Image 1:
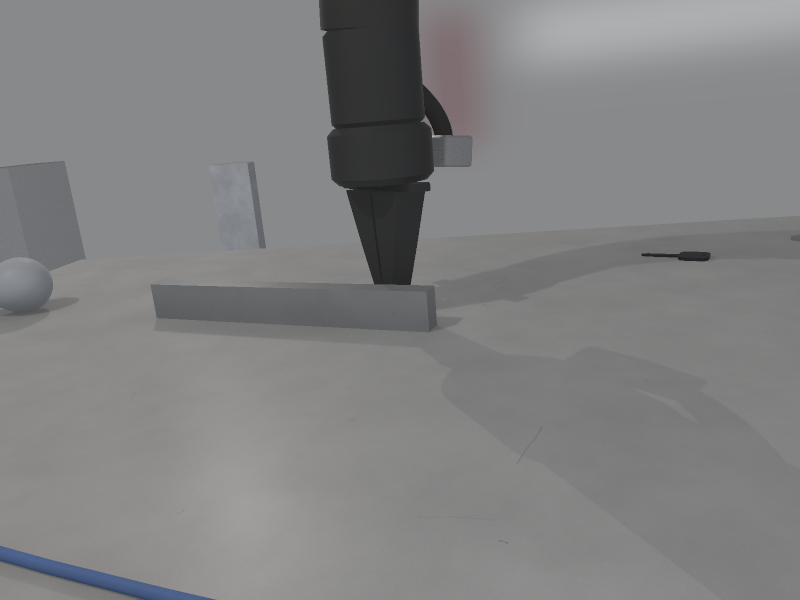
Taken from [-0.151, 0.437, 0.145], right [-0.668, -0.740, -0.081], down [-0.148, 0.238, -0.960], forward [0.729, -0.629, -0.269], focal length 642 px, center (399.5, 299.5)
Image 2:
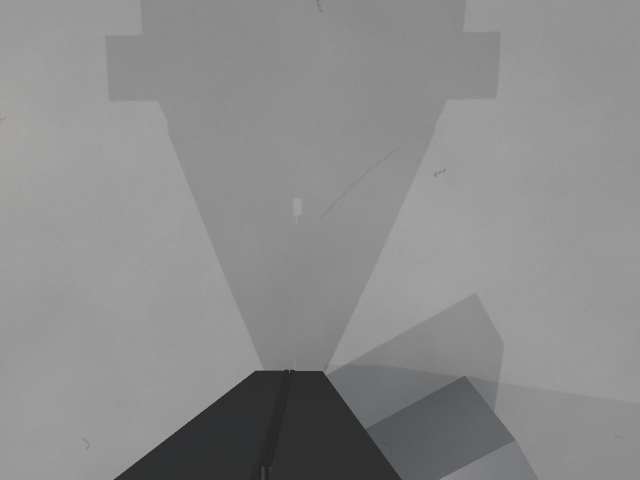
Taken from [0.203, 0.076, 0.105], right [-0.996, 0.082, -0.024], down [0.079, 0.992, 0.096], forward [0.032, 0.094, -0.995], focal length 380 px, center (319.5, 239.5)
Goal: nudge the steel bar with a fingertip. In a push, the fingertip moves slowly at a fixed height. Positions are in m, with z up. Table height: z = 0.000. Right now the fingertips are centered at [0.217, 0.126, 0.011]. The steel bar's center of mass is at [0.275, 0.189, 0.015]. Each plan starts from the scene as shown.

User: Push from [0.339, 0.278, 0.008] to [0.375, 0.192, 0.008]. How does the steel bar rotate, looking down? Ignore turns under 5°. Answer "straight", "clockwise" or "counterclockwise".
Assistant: clockwise

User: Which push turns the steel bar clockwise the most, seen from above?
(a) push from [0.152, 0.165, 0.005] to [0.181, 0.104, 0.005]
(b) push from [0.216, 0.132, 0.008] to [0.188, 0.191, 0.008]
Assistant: (b)
